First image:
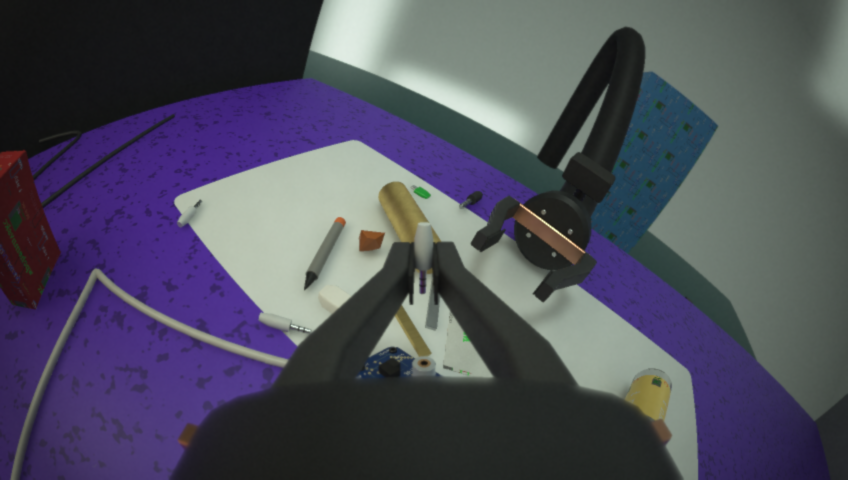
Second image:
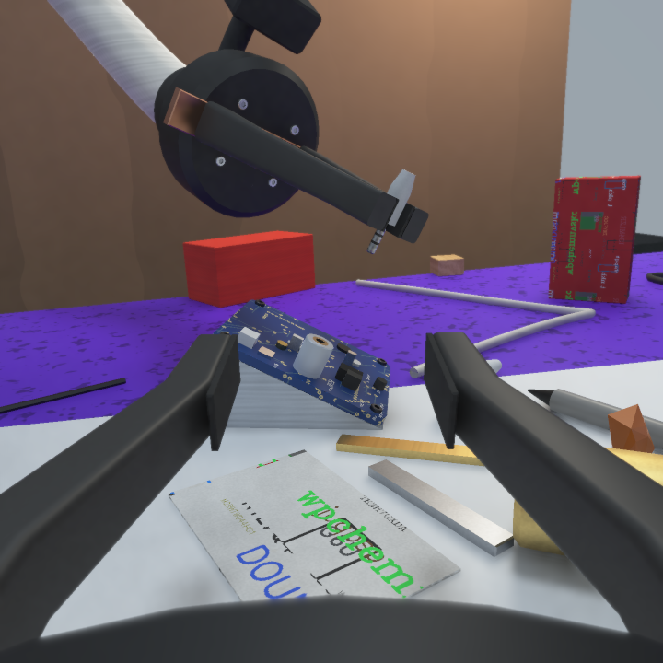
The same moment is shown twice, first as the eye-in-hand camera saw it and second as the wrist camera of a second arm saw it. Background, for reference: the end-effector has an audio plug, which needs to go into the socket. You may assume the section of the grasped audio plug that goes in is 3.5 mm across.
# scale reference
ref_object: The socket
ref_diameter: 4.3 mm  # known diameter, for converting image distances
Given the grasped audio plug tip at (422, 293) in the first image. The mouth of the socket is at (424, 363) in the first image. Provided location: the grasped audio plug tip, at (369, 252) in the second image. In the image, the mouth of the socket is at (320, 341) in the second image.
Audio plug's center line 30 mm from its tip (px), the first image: (424, 233)
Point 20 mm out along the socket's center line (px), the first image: (425, 334)
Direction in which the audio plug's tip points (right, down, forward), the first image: [-0.02, 0.94, 0.33]
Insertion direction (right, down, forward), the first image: [-0.02, 0.94, 0.33]
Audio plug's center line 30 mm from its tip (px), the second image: (403, 183)
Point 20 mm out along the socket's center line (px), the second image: (340, 300)
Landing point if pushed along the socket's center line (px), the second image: (325, 343)
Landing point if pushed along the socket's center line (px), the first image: (420, 361)
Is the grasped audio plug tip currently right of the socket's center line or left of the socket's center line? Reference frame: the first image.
Left
